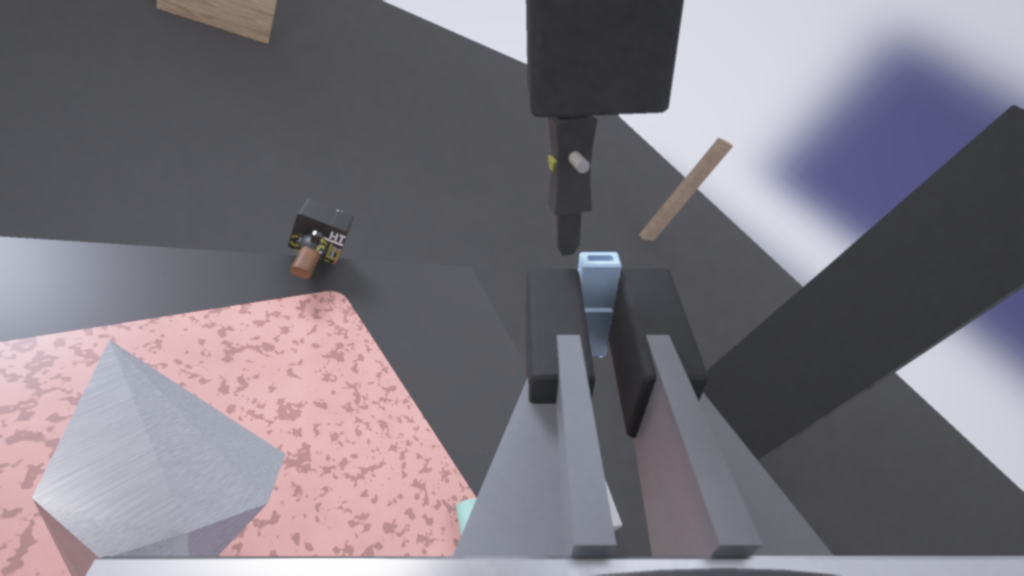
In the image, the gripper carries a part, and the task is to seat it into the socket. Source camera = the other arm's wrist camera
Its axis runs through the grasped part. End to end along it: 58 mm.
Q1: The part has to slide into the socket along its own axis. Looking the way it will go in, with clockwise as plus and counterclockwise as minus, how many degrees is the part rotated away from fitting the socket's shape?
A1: -11°

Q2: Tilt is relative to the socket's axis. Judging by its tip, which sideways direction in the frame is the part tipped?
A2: Right

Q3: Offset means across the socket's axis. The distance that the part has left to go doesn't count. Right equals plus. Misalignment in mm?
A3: -6.3 mm

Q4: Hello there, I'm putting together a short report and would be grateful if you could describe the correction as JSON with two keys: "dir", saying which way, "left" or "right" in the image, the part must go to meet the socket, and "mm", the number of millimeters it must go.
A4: {"dir": "right", "mm": 6.3}

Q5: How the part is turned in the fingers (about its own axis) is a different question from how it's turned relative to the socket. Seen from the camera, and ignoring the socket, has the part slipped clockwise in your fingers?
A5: No

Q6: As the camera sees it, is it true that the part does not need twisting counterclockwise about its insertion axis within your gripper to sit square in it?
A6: Yes

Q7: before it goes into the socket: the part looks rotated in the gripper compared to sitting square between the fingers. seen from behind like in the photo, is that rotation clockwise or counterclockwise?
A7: counterclockwise

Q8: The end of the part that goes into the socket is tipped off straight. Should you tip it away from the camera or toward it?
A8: away

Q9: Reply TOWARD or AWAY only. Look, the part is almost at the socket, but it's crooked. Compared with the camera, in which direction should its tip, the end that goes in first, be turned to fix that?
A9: AWAY

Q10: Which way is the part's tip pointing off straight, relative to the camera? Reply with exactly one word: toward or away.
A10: toward
